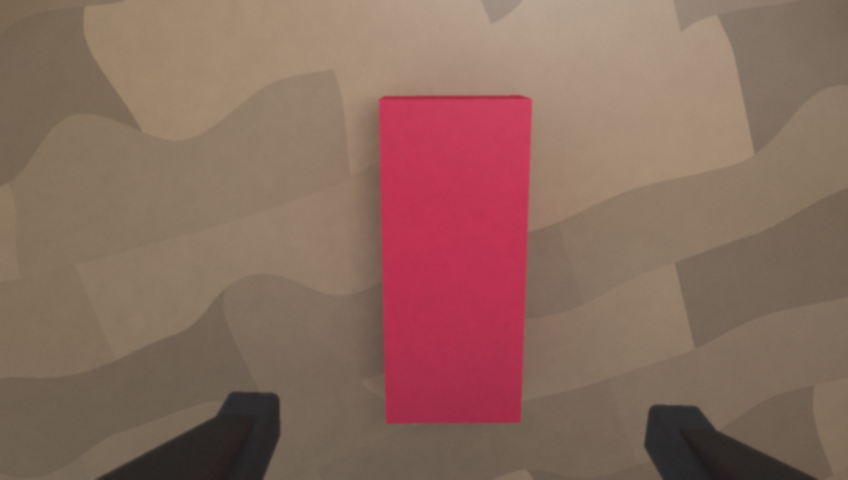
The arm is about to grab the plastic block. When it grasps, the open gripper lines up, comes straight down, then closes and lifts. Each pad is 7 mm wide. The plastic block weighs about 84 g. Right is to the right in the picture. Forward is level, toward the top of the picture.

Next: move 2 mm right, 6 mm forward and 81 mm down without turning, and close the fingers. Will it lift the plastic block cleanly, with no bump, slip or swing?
Yes

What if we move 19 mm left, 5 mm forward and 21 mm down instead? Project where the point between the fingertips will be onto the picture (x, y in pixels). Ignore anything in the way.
(375, 352)

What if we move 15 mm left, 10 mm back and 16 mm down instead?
(389, 423)

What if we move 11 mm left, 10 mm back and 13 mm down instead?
(408, 434)
